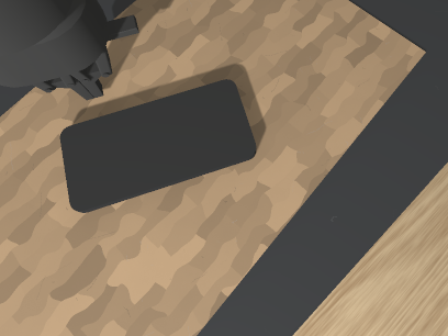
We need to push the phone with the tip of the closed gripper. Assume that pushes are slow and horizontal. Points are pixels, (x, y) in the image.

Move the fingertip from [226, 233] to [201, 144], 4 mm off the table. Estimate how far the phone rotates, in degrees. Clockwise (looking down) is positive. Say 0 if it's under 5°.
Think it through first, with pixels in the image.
In the image, it goes mostly up.
The center of mass is at [158, 142].
The push's line passes right of the center of mass.
Pushing up, right of the center of mass, turns it counterclockwise.
Answer: -16
